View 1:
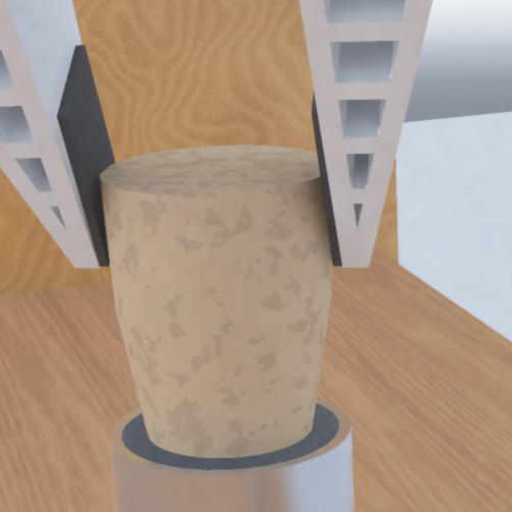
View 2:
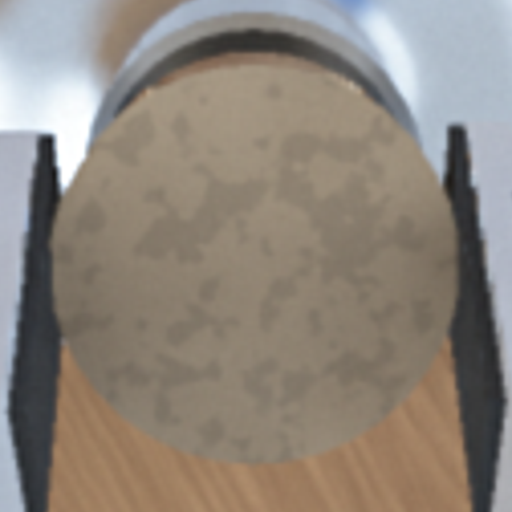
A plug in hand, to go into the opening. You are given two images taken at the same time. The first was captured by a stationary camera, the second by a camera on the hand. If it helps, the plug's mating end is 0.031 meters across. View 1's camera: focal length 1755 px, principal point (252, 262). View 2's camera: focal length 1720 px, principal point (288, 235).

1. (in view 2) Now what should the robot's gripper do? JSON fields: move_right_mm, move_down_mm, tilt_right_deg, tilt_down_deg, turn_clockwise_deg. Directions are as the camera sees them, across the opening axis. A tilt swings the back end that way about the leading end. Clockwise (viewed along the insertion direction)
{"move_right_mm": 0.1, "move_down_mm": 0.1, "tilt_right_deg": 0, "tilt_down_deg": 0, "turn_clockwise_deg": 0}
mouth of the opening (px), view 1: (230, 428)
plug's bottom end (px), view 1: (230, 427)
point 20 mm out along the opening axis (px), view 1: (223, 297)
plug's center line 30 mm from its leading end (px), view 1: (219, 228)
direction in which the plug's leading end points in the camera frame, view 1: [0.05, 0.96, 0.26]
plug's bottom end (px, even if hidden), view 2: (253, 184)
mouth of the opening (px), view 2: (253, 185)
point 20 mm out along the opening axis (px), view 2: (254, 224)
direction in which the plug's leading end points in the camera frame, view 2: [-0.02, -0.20, 0.98]
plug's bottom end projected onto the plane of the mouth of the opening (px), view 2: (253, 184)
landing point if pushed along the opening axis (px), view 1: (230, 428)
